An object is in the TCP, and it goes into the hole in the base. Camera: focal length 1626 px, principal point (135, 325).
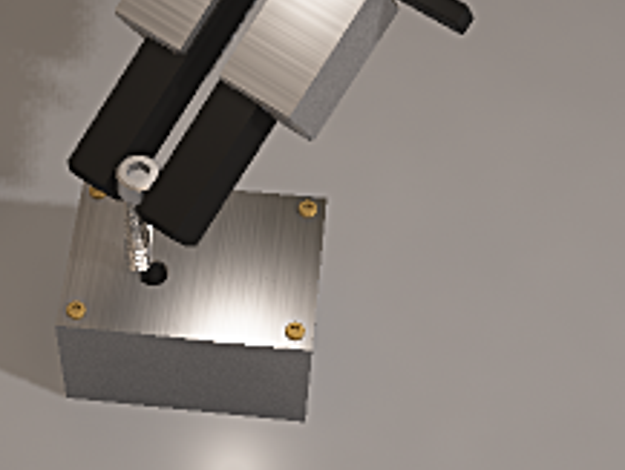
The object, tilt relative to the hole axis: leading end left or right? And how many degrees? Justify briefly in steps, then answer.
Leading end at (138, 261)
30 mm back along its center line: (138, 203)
If it were straight, that would be at (133, 202)
The difference has a component of 4.5 px right
At about 3.49 px/mm, that's 4.5 / 3.49 = 1.3 mm
Its back end leans asin(1.3 / 30) = 2° that way, so its leading end points left
Answer: Left, 2 deg

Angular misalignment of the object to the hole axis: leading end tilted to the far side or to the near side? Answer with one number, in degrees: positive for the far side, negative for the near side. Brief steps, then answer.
If it were straight, the object would be seen about 35° from end-on
It's seen about 33° from end-on
Its back end leans 35 - 33 = 2° to the near side, so its leading end points to the far side
Answer: +2

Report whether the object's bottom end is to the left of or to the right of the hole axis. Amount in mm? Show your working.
Leading end at (138, 261), hole at (153, 272)
Gap along the axis ≈ 3.3 mm
Pushed straight in, it lands at (138, 267)
Its miss has a component of 14.3 px left
Scale that way ≈ 3.3 px/mm
Offset = 14.3 / 3.3 = 4.3 mm
Answer: Left, 4.3 mm

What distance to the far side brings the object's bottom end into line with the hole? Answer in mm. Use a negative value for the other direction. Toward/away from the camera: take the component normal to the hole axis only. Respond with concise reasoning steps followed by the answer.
Leading end at (138, 261), hole at (153, 272)
Gap along the axis ≈ 3.3 mm
Pushed straight in, it lands at (138, 267)
Its miss has a component of 6.0 px to the far side
Scale that way ≈ 2.73 px/mm
Offset = 6.0 / 2.73 = 2.2 mm
Answer: -2.2

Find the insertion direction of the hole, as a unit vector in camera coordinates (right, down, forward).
[0.04, 0.53, 0.84]

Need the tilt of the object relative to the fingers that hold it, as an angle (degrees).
59 deg

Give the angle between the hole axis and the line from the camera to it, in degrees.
34 deg

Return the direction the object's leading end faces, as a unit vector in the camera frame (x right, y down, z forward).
[0.00, 0.52, 0.86]
